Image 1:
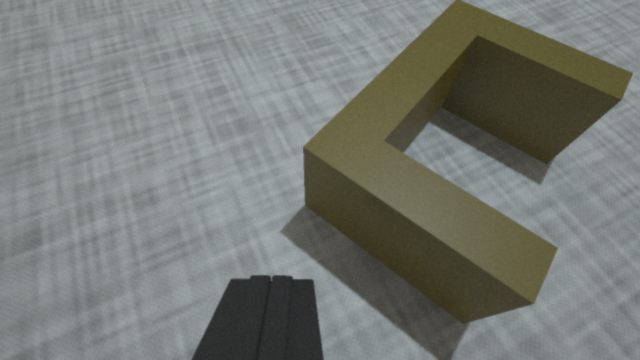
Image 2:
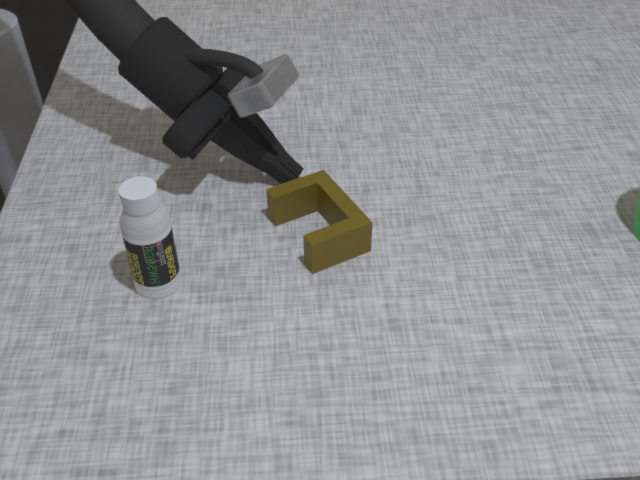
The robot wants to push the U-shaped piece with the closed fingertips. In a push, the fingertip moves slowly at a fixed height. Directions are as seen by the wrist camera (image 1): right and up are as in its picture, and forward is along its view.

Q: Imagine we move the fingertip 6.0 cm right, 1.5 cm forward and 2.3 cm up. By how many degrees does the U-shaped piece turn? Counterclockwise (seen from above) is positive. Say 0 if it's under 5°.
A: 30
